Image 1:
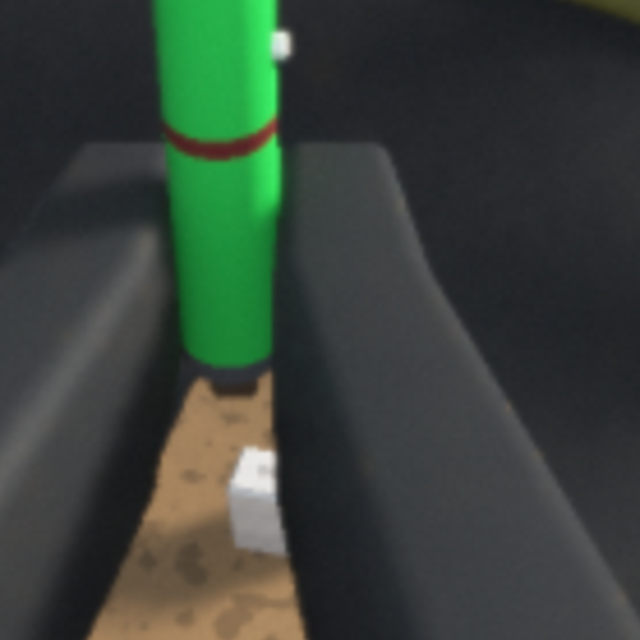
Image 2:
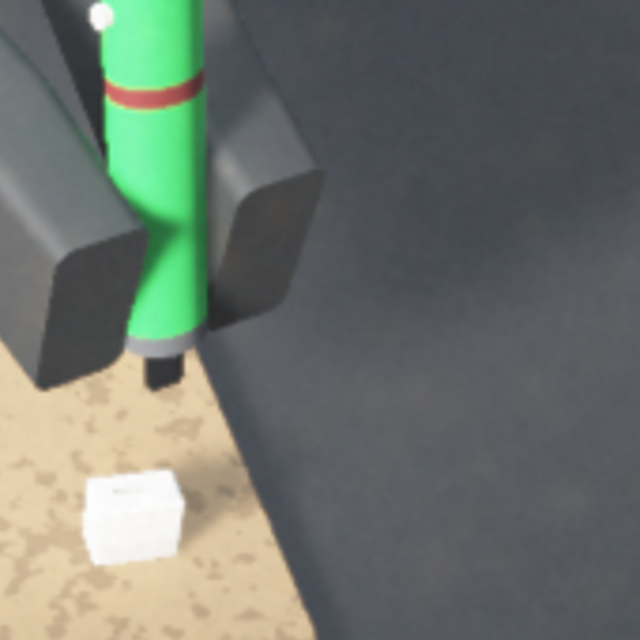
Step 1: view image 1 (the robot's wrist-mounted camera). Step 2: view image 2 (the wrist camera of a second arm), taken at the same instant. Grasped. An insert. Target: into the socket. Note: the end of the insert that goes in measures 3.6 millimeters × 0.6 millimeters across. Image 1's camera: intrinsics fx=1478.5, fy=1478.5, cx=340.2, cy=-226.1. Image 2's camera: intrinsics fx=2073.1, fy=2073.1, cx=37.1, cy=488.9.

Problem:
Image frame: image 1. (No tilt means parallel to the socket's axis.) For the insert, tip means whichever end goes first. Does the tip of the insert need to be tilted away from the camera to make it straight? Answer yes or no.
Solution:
no
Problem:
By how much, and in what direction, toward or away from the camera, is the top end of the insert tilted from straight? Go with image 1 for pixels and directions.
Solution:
7.2° toward the camera
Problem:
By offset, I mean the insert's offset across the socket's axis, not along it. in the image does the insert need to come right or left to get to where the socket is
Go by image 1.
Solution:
right
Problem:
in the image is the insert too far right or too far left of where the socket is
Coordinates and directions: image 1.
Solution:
too far left
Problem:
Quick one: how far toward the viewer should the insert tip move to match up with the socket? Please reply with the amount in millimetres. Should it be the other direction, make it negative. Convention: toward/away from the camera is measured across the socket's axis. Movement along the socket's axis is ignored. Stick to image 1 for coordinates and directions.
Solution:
-0.8
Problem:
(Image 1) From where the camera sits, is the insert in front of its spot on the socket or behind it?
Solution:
in front
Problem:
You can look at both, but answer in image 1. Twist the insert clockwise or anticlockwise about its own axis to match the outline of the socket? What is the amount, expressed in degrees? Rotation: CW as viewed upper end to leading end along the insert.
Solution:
14.2° clockwise
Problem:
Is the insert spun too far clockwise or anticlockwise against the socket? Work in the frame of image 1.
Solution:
anticlockwise
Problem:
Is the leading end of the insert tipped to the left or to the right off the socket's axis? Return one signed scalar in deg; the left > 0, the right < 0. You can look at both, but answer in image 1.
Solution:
3.0
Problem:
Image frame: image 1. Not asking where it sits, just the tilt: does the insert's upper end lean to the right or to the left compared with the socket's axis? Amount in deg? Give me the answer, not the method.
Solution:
3.0° right
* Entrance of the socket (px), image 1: (277, 473)
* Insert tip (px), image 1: (235, 394)
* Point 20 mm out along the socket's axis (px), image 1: (253, 271)
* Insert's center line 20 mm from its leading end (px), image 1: (224, 200)
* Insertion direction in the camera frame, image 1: [0.07, 0.91, 0.40]
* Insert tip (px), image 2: (164, 386)
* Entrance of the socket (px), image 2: (136, 489)
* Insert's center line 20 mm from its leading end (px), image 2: (157, 169)
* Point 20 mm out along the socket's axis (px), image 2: (159, 298)
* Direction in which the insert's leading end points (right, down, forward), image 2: [0.06, 0.76, 0.64]
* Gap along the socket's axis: 9.5 mm
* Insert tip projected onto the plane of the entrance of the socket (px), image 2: (153, 472)
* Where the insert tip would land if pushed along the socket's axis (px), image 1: (247, 487)
